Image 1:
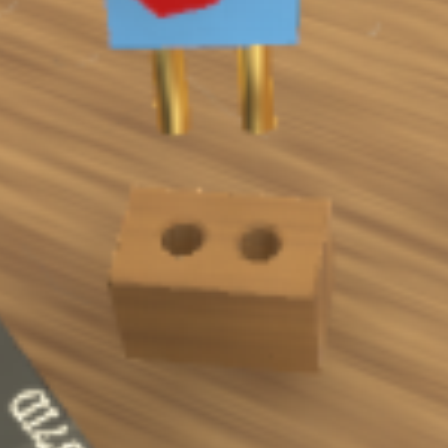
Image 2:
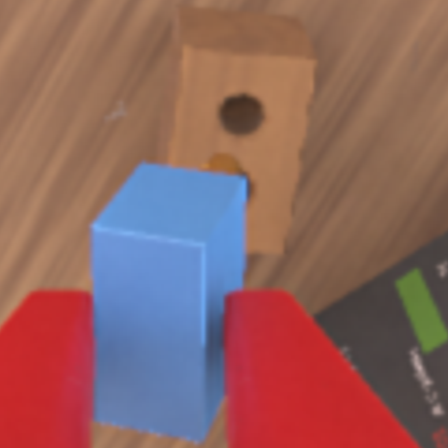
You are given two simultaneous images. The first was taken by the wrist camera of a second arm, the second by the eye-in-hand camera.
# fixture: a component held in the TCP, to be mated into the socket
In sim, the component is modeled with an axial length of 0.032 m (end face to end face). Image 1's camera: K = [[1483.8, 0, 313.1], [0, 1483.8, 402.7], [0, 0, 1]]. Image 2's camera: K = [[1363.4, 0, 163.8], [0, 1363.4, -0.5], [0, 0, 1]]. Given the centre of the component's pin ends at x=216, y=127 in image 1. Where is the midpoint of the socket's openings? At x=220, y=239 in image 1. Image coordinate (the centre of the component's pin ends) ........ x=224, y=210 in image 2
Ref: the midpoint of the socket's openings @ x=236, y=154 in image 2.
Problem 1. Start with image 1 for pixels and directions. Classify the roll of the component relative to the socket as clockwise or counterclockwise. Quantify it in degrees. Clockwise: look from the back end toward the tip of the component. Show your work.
Across its tip, its midline runs from x=159, y=128 to x=273, y=126
Matched to the socket, that would run from x=160, y=126 to x=273, y=129
So it's rolled about 7° counterclockwise
Answer: 7 deg counterclockwise

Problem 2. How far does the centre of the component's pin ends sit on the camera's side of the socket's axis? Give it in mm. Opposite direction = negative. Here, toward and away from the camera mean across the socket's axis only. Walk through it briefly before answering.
Image 1: tip at x=216, y=127, socket at x=220, y=239
Image 2: tip at x=224, y=210, socket at x=236, y=154
Let g be the gap along the axis, d the offset away from image 1's camera, and s the offset to the right in image 1
s ≈ 1.8 mm
In image 1 it looks 15.8 mm out along the axis: 0.66 g + 0.75 d = 15.8
In image 2 it looks -3.3 mm across the axis (right is positive): -1.0 d + 0.08 s = -3.3
Solving: g = 20.0 mm, d = 3.4 mm
Answer: -3.4

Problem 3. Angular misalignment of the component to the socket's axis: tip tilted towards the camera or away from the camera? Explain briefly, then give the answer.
If it were straight, the component would be seen about 45° from end-on
It's seen about 66° from end-on
Its back end leans 66 - 45 = 21° away from the camera, so its tip points towards the camera
Answer: Towards
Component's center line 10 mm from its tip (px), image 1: x=210, y=61
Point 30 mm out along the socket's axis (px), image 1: x=199, y=95
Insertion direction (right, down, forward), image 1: [0.05, 0.56, 0.82]
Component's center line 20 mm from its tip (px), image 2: x=179, y=283
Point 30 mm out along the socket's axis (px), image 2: x=259, y=254
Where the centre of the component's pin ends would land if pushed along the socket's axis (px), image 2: x=211, y=147
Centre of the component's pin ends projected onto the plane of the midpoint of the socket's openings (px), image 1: x=229, y=221
